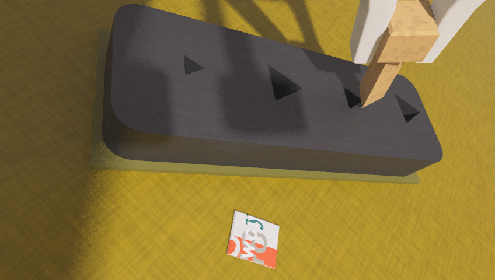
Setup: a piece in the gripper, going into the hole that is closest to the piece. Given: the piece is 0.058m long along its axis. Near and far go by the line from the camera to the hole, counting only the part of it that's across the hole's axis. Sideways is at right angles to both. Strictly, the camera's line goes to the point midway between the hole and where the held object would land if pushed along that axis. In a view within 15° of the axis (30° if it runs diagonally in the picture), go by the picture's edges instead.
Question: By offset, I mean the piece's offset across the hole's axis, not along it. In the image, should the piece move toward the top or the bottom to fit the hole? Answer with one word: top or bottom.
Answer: top
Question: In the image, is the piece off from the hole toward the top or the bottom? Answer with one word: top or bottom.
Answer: bottom
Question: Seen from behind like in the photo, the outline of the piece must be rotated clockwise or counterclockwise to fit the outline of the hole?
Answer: counterclockwise
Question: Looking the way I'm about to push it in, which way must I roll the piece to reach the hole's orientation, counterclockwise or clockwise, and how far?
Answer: Counterclockwise, 9°.
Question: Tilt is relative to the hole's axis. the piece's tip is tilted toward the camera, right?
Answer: no
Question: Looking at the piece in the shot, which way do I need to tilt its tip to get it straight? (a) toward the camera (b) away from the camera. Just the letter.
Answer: a
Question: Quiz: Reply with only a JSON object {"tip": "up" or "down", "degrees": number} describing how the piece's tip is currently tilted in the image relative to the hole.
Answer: {"tip": "down", "degrees": 16}
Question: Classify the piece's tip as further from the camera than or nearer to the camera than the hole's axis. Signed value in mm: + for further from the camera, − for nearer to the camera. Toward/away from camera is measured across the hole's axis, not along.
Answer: 5.0
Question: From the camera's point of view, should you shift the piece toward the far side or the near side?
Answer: The near side
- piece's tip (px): [367, 97]
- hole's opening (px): [351, 98]
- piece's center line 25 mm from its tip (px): [383, 68]
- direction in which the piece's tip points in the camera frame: [0.02, 0.45, 0.89]
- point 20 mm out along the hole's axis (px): [379, 76]
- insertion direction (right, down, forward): [-0.46, 0.45, 0.77]
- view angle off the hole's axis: 57°
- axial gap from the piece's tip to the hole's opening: 4.9 mm
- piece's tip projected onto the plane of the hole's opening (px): [361, 102]
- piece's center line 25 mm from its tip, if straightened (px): [405, 69]
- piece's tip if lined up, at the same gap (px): [358, 93]
